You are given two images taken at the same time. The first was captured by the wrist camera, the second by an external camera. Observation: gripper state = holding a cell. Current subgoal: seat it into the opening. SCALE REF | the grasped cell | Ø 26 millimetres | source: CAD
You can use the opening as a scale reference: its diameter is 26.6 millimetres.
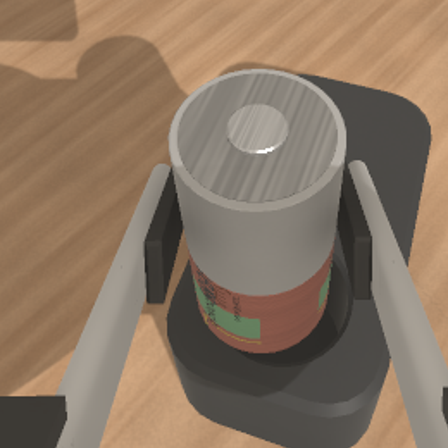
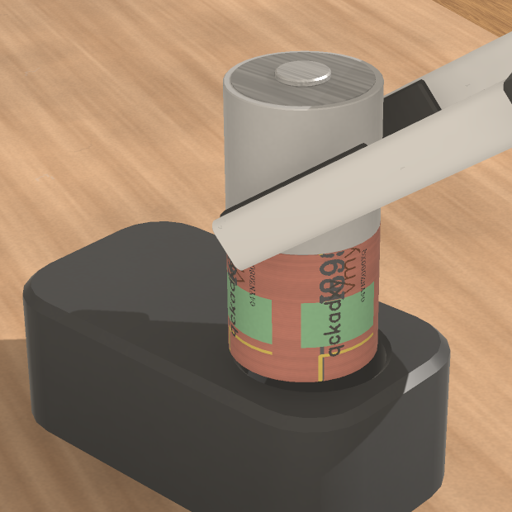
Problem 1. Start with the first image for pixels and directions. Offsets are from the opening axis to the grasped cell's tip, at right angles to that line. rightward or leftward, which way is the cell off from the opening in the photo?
leftward
